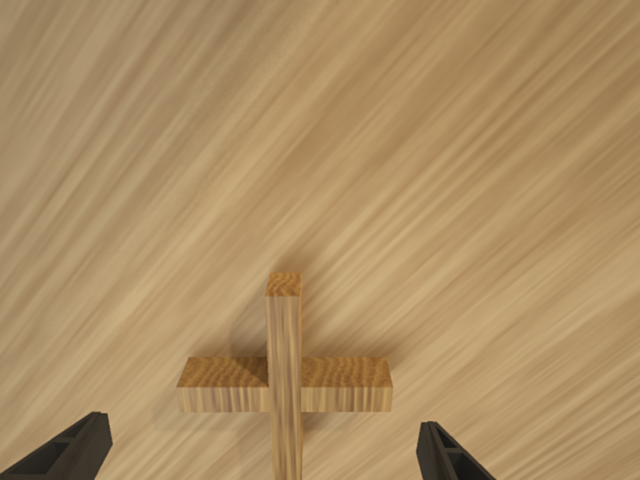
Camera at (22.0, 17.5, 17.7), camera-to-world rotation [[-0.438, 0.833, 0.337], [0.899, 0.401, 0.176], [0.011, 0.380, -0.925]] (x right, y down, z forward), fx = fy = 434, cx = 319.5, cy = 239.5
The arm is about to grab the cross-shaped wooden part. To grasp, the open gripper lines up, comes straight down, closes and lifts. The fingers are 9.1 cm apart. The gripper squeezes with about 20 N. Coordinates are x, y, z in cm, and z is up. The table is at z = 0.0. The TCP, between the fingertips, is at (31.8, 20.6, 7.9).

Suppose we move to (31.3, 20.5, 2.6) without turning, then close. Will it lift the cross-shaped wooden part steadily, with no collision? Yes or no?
No

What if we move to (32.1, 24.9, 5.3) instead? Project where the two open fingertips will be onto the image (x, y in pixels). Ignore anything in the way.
(254, 414) and (496, 421)

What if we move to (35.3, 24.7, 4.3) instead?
(223, 449) and (440, 455)

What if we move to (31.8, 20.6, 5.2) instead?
(145, 366) and (400, 374)

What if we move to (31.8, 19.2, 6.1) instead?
(92, 369) and (368, 378)
